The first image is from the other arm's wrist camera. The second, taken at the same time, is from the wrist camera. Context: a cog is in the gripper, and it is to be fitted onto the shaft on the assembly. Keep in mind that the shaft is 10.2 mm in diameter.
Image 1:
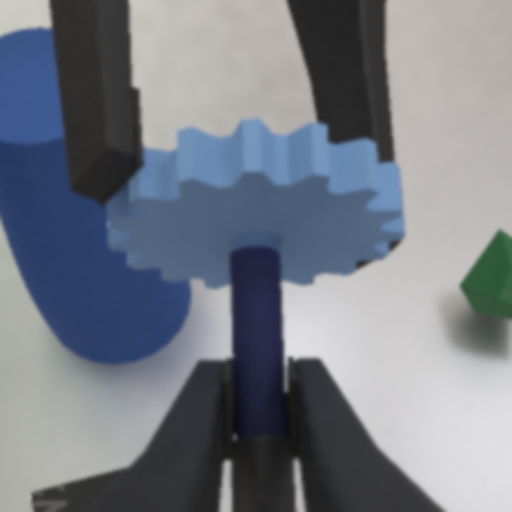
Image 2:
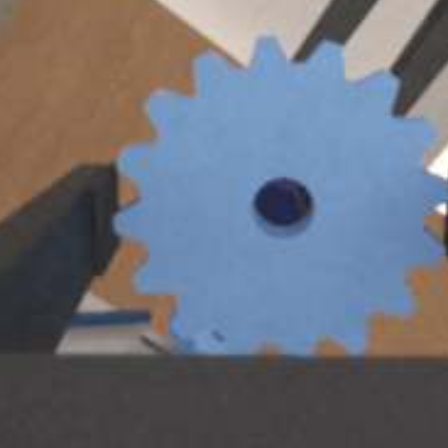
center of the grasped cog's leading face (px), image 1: (257, 241)
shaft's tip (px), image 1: (255, 255)
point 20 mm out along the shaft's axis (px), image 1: (251, 162)
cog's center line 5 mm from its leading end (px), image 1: (256, 217)
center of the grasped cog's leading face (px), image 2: (283, 197)
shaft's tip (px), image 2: (273, 213)
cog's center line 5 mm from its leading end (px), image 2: (283, 203)
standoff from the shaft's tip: 1.4 mm
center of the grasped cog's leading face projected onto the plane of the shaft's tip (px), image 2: (283, 196)
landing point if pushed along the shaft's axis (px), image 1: (257, 248)
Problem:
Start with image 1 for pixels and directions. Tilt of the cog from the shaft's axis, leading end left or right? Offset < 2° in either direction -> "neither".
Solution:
neither
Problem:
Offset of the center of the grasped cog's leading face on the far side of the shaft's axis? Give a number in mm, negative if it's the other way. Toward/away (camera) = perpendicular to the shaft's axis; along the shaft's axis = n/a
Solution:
-3.7
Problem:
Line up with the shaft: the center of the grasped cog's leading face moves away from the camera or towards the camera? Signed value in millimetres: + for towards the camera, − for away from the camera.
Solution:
-3.7
